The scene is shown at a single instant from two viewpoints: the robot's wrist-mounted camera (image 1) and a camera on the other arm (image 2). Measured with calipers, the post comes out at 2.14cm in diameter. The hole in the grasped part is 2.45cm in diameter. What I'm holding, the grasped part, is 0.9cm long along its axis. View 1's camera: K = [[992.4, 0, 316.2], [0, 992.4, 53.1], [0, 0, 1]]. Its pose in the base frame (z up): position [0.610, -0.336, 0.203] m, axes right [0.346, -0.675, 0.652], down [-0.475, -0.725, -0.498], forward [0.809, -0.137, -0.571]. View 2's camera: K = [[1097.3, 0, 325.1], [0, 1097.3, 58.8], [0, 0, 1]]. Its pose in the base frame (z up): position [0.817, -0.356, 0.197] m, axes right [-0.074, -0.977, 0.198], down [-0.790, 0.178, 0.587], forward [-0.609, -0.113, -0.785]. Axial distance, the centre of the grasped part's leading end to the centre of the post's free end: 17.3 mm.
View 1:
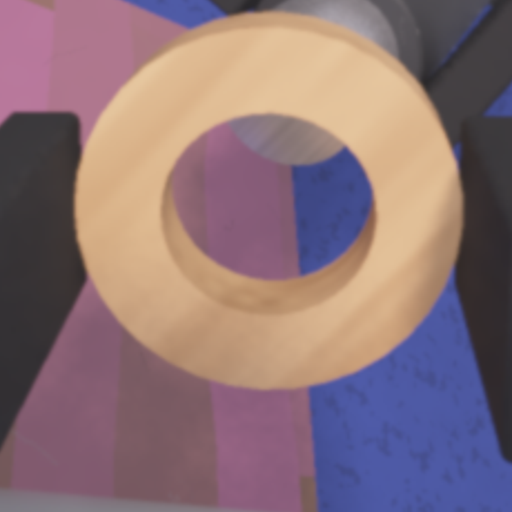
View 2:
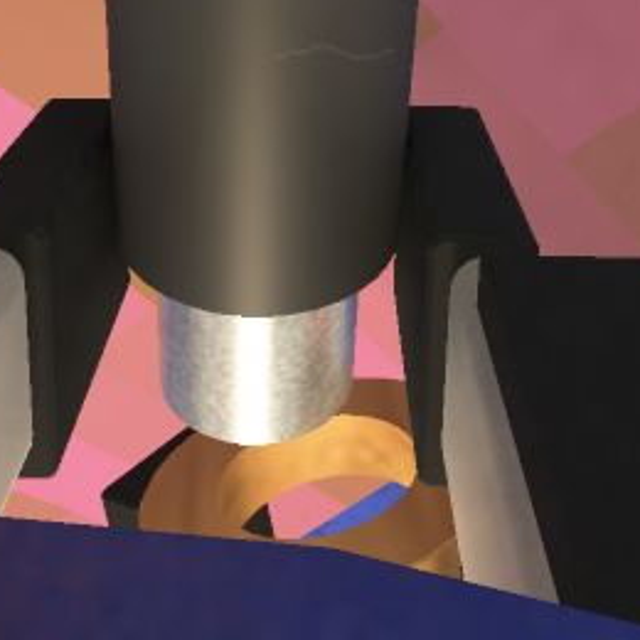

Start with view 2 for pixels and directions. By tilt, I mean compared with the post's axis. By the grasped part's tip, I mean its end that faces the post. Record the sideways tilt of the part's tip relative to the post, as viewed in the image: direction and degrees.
Left, 13°
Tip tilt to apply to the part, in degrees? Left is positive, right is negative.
-13°
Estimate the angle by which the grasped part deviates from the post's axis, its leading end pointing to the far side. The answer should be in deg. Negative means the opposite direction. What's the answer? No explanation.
14
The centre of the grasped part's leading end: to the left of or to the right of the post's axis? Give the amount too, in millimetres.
7.4 mm right
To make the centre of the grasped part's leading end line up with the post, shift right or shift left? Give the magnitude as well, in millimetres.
7.4 mm left
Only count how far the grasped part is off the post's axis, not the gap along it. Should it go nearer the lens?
Yes
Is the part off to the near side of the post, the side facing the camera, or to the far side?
far
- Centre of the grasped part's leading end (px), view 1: (272, 188)
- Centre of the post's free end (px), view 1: (287, 92)
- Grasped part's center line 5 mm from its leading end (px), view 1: (270, 203)
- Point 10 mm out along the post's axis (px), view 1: (259, 116)
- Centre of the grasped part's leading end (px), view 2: (317, 471)
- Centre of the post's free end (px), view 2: (256, 371)
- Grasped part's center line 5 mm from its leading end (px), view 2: (325, 508)
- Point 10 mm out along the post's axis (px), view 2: (255, 437)
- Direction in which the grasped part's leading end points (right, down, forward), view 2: [-0.18, -0.96, -0.21]
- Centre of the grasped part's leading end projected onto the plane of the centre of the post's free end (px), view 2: (323, 360)
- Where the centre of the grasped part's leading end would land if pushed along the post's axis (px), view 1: (319, 138)
